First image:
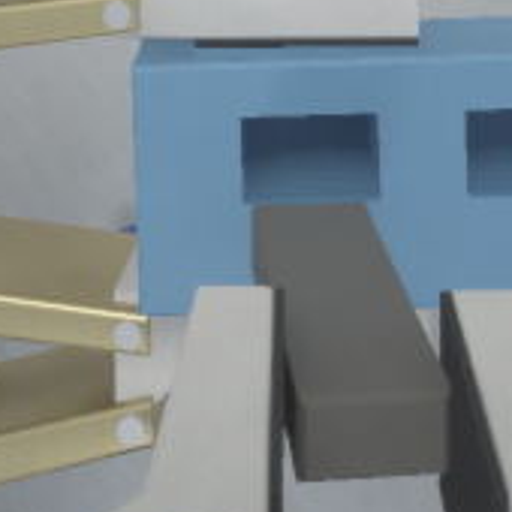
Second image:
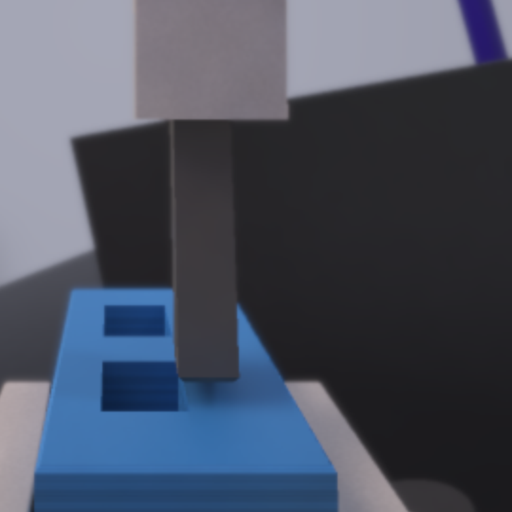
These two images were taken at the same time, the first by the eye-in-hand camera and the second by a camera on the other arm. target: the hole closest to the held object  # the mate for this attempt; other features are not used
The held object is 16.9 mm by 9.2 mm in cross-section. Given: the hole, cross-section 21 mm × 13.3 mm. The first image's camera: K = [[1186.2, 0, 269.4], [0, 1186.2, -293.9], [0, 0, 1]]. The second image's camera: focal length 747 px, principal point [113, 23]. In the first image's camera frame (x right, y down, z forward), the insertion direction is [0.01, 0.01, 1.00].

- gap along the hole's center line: 3 mm
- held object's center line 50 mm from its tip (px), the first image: [372, 428]
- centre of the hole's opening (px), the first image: [310, 158]
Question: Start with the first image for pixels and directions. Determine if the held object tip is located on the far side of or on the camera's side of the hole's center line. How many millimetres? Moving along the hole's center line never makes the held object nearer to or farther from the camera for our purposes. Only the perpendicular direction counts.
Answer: far side, 10 mm
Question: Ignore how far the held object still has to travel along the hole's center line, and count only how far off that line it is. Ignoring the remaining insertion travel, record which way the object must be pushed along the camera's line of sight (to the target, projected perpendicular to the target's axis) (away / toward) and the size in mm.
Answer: Toward, 10 mm
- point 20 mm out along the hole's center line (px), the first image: [314, 213]
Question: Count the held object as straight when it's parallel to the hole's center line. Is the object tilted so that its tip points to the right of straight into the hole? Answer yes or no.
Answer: no
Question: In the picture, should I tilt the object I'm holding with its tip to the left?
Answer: No
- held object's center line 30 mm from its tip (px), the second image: [199, 179]
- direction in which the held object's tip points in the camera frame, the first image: [-0.11, 0.01, 0.99]
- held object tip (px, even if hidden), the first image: [307, 232]
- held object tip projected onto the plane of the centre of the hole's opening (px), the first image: [306, 224]
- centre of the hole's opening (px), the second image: [142, 384]
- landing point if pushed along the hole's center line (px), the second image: [204, 386]
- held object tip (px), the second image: [204, 369]
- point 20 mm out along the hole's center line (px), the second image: [142, 257]
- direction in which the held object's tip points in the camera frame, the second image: [0.00, 0.98, -0.21]
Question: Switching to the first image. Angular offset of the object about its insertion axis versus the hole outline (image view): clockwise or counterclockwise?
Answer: clockwise
